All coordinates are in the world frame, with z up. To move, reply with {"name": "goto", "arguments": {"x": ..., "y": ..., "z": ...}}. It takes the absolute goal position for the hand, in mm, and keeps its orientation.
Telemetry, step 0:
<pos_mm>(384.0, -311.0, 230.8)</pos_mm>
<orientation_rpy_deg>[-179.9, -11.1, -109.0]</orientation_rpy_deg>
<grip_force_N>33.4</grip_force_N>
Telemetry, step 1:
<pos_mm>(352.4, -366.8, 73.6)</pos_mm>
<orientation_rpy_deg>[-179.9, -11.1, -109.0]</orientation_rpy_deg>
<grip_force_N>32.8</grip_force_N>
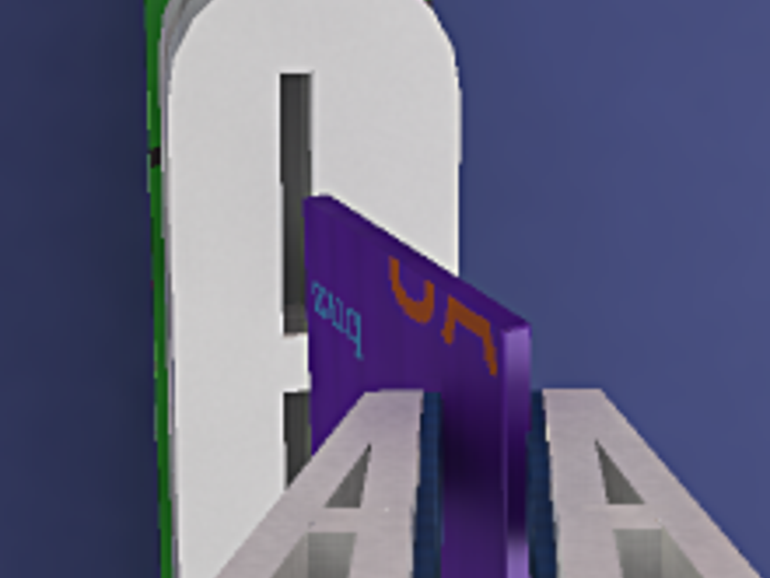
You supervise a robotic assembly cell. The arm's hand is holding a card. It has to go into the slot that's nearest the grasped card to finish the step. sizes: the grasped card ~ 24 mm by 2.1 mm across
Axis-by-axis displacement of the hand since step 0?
(-31.6, -55.8, -157.2)
